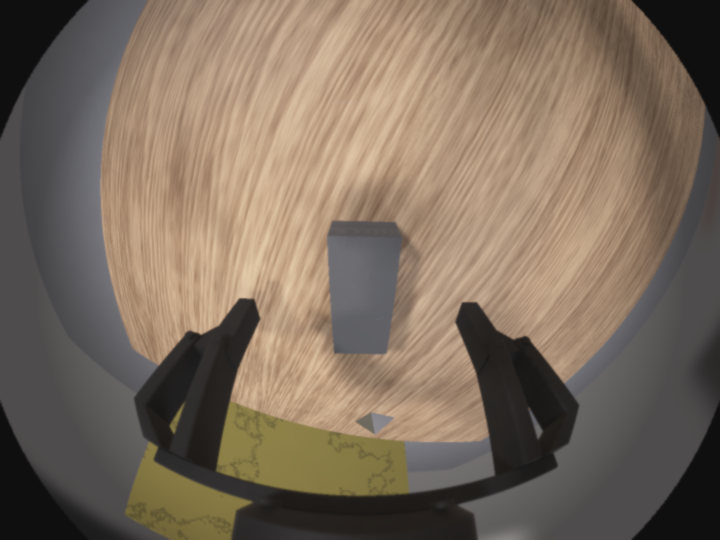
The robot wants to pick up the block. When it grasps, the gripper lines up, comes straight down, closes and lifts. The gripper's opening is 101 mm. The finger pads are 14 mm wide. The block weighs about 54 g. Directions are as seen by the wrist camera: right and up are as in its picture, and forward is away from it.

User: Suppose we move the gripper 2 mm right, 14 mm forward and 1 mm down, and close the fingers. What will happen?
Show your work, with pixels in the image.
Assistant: Open fingertips: (272, 307) and (452, 310)
Their height above the table: 24 mm
Way in: clear.
Between the pads: nothing. They close 2 mm short of it.
Answer: The fingers miss it, and close on air.

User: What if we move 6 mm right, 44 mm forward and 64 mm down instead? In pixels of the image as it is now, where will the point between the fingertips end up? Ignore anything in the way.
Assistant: (367, 388)

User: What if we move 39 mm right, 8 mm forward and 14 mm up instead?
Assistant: (433, 282)

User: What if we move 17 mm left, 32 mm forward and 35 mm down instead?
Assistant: (331, 357)
